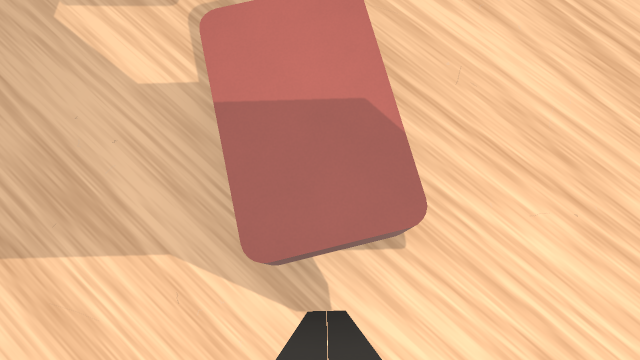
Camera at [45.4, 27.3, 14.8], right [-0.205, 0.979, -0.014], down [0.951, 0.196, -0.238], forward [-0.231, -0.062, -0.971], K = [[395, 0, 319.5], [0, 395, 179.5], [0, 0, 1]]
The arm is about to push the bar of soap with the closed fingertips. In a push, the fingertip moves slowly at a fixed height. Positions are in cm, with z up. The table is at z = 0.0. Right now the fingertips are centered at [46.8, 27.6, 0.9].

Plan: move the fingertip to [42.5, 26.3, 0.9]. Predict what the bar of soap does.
It slides along with almost no turn.
